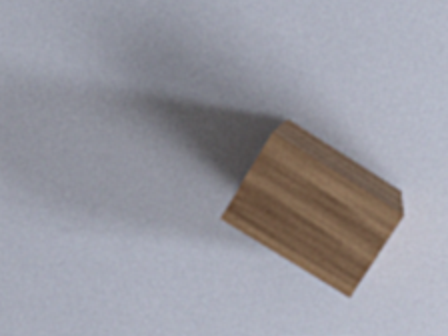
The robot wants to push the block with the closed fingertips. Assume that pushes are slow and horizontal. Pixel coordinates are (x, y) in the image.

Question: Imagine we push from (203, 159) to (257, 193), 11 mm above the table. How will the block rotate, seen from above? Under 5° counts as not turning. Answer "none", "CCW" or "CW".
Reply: CCW
